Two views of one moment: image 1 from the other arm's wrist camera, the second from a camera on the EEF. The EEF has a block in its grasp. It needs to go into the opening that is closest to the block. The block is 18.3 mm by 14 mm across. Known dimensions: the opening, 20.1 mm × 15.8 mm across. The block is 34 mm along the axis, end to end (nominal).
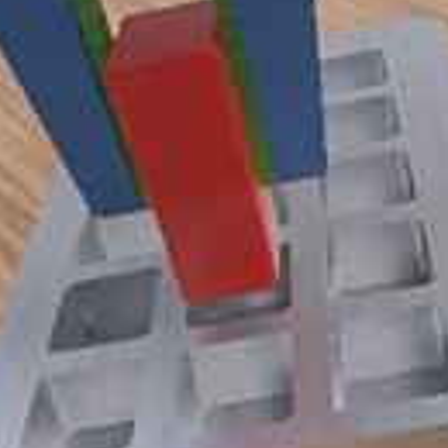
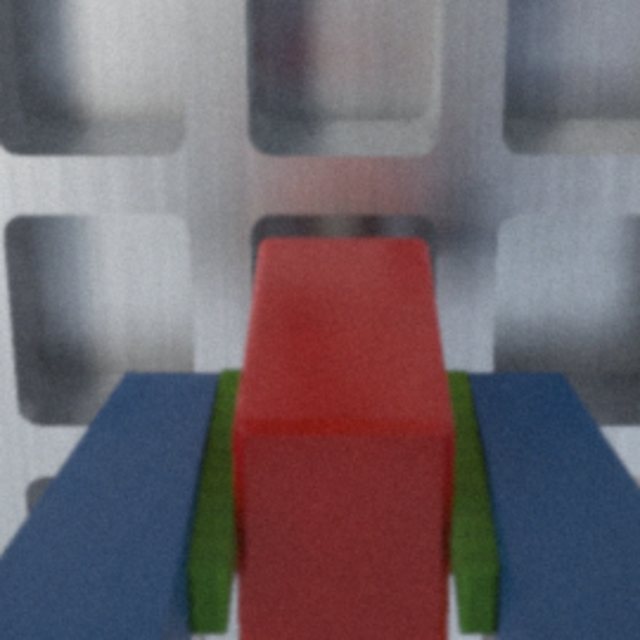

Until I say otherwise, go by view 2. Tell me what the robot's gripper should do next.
It's lined up and straight, so guide it straight in.
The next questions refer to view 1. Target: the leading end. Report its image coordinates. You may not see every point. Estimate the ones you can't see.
x=234, y=267
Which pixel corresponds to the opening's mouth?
x=239, y=283
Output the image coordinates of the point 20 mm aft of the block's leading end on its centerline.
x=196, y=135
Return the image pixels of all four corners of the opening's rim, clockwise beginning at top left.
x=192, y=259, x=289, y=241, x=291, y=310, x=184, y=329
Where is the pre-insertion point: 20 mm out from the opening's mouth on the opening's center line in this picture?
x=201, y=155
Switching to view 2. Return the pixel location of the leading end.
x=343, y=335
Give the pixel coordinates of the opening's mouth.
x=343, y=323
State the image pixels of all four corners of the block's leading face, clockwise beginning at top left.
x=268, y=243, x=419, y=243, x=415, y=423, x=271, y=423
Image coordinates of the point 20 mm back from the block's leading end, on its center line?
x=343, y=449
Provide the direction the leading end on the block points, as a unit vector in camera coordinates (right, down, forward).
[0.00, -0.36, 0.93]
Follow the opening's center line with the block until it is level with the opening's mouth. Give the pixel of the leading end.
x=343, y=322
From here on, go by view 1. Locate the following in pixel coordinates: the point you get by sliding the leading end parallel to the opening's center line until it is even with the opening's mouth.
x=239, y=283
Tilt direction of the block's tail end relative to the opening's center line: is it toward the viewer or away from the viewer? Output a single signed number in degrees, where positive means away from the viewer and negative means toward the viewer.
-0.3
